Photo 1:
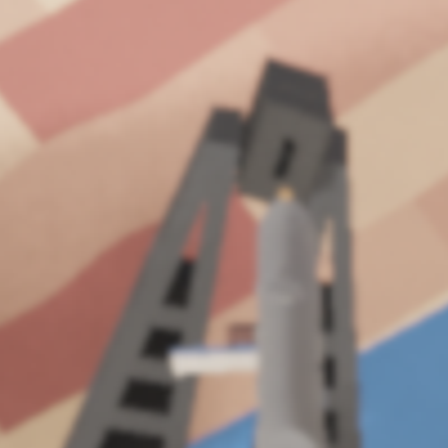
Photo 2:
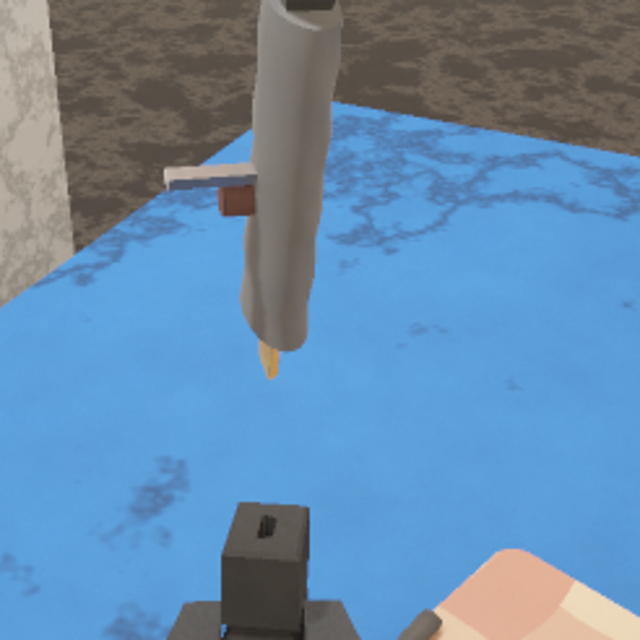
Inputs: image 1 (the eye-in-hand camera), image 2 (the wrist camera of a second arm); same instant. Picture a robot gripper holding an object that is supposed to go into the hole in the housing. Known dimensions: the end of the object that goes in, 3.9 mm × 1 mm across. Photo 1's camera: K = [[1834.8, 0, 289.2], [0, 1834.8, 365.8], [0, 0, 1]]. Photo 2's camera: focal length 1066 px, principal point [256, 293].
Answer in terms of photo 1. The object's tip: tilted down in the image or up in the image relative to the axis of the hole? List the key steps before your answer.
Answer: Tip at [287, 204]
20 mm back along its center line: [289, 352]
If it were straight, that would be at [290, 273]
The difference has a component of 85.2 px down in the image
At about 11.89 px/mm, that's 85.2 / 11.89 = 7.2 mm
Its tail end leans asin(7.2 / 20) = 21° that way, so its tip points up in the image
Final answer: Up

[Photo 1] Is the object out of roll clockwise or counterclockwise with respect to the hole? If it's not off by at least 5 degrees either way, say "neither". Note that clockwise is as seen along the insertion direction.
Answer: Counterclockwise

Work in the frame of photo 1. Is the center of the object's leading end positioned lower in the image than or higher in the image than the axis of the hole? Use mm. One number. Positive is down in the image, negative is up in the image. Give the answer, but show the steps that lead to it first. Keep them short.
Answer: Tip at [287, 204], hole at [285, 159]
Gap along the axis ≈ 15.8 mm
Pushed straight in, it lands at [285, 159]
Its miss has a component of 0.2 px down in the image
Scale that way ≈ 10.08 px/mm
Offset = 0.2 / 10.08 = 0.0 mm
Final answer: 0.0
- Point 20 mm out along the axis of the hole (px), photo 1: [288, 216]
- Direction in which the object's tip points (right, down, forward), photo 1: [-0.01, -0.67, 0.75]
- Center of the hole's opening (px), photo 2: [267, 526]
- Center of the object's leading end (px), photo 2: [268, 367]
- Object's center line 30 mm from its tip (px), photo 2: [296, 54]
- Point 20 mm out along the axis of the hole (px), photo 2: [268, 323]
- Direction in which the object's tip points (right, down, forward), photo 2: [-0.06, 0.79, 0.61]
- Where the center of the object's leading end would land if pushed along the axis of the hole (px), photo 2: [267, 526]

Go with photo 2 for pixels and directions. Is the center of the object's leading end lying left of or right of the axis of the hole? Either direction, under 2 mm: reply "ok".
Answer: ok

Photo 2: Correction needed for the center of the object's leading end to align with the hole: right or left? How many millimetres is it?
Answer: 0.0 mm

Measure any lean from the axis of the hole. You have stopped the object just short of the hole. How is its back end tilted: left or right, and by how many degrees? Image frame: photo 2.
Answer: Right, 4°
